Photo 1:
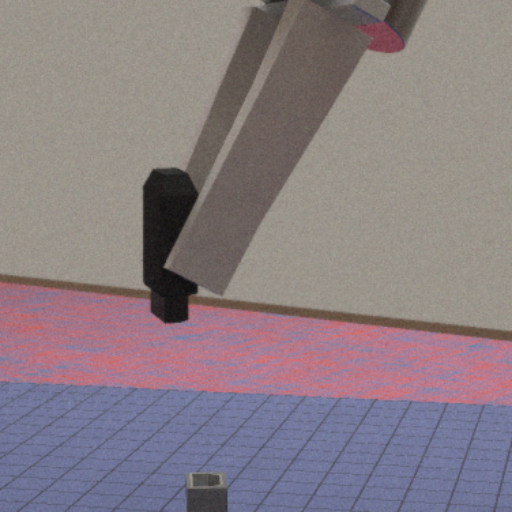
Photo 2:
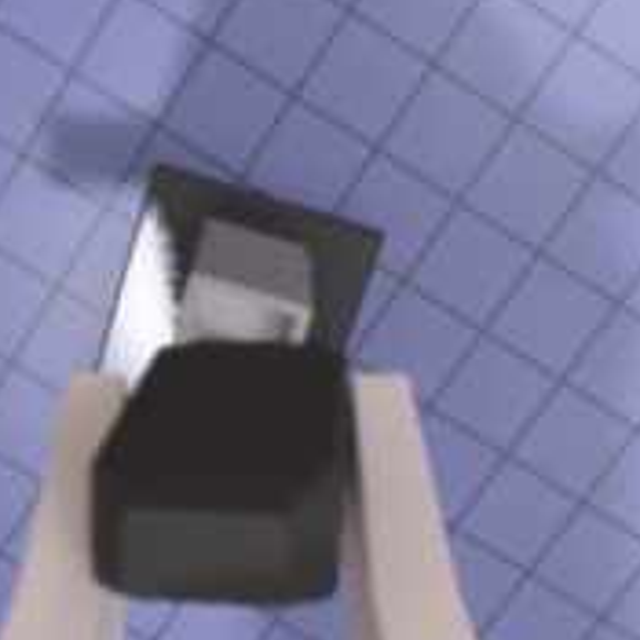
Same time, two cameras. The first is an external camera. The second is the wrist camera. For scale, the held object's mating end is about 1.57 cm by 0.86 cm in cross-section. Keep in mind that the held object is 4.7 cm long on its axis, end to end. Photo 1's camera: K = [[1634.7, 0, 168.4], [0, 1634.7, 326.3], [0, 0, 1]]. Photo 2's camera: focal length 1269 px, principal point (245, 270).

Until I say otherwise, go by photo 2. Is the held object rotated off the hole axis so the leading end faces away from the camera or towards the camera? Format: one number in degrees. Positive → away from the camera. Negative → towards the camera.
0
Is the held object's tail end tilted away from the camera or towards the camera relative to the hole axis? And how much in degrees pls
0°
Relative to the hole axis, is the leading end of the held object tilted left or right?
Right
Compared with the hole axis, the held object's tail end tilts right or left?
Left
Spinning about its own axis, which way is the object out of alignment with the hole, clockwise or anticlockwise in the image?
It's out anticlockwise.
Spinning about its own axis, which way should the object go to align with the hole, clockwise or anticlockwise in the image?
It should go clockwise.
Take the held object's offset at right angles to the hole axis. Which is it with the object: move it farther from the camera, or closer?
Move it farther from the camera, 10.7 mm.
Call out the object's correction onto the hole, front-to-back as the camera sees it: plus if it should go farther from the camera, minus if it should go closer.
+10.7 mm
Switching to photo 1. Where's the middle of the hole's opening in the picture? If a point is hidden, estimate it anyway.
(206, 480)
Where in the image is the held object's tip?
(170, 317)
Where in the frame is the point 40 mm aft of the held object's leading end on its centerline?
(170, 193)
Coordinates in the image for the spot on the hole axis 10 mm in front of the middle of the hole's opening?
(206, 450)
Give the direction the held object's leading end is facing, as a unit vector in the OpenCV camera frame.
[0.00, 0.97, 0.24]
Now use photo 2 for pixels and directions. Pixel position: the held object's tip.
(258, 375)
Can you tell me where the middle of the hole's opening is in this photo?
(240, 328)
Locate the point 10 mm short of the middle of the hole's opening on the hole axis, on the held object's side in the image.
(238, 347)
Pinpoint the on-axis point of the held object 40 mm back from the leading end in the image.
(215, 521)
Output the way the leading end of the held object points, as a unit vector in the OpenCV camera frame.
[0.10, -0.23, 0.97]
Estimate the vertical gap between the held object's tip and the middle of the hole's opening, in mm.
53.6 mm
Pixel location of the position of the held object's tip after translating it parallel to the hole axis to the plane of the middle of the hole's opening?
(265, 264)
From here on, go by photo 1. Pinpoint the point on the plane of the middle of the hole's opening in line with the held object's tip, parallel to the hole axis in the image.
(172, 479)
